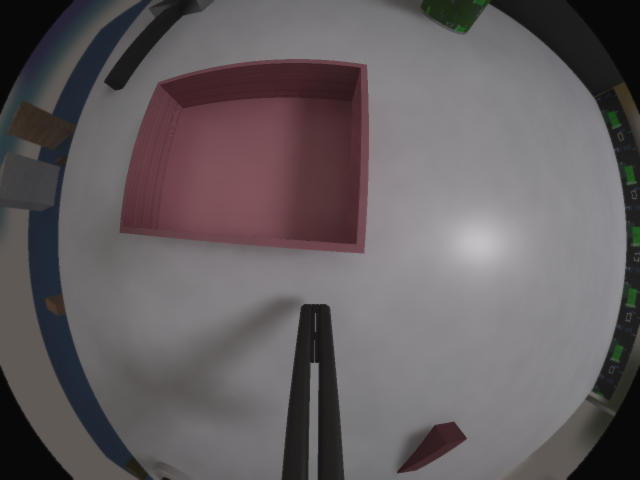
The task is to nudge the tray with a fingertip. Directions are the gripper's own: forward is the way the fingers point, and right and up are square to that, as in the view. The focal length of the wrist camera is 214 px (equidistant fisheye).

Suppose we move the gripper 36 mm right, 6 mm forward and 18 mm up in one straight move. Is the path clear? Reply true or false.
true

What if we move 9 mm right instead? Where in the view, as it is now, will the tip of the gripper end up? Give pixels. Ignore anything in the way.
[331, 306]

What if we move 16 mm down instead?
[315, 318]

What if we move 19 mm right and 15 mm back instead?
[350, 327]

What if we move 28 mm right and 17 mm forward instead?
[358, 283]
